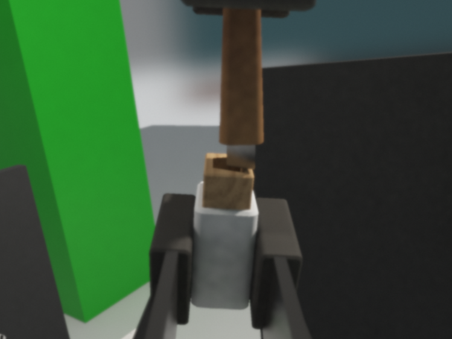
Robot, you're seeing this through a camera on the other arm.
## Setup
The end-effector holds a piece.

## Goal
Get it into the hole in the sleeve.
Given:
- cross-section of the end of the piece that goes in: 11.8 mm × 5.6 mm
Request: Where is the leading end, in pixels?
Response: [239, 159]
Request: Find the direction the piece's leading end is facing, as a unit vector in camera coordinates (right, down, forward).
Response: [0.04, 0.89, 0.46]
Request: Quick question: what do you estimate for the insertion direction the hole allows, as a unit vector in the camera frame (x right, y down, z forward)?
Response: [-0.04, 0.93, 0.37]
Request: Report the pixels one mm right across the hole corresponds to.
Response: 4.7
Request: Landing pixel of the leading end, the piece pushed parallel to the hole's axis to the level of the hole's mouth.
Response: [239, 165]
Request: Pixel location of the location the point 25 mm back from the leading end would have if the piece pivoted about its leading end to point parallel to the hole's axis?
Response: [249, 32]
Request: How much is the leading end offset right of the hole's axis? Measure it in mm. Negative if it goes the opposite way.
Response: 2.5
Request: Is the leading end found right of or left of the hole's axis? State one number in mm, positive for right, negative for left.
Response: 2.5
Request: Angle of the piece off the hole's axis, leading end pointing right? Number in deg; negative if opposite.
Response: 4
